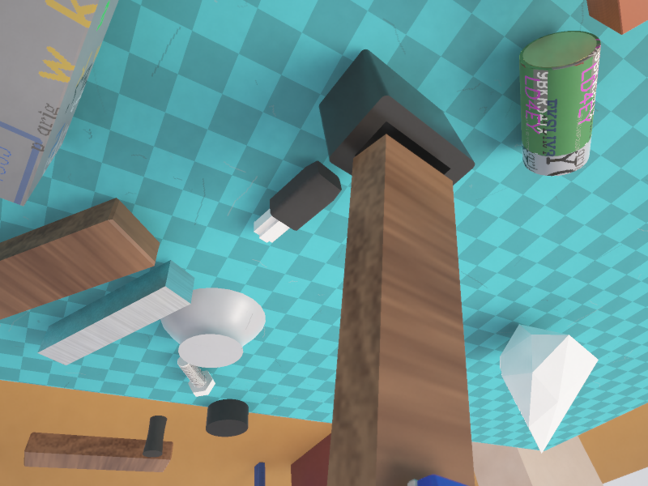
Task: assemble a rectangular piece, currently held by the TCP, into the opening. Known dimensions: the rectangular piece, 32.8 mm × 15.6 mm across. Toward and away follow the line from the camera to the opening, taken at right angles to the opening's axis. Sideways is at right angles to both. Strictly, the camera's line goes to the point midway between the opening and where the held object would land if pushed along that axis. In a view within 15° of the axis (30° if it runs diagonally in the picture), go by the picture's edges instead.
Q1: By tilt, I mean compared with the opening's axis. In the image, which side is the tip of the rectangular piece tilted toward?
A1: Right
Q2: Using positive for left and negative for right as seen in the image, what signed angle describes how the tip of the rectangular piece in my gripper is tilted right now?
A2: -16.5°
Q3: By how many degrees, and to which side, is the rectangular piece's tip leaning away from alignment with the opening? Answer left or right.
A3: 16.5 degrees, right
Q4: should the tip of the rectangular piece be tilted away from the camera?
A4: yes
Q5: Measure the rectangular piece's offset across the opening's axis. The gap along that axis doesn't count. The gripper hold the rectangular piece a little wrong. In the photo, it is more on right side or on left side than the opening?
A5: Left side
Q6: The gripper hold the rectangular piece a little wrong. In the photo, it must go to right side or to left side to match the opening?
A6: Right side
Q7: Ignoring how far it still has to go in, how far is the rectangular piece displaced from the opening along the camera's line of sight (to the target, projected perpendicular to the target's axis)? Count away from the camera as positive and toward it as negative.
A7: -1.3 mm
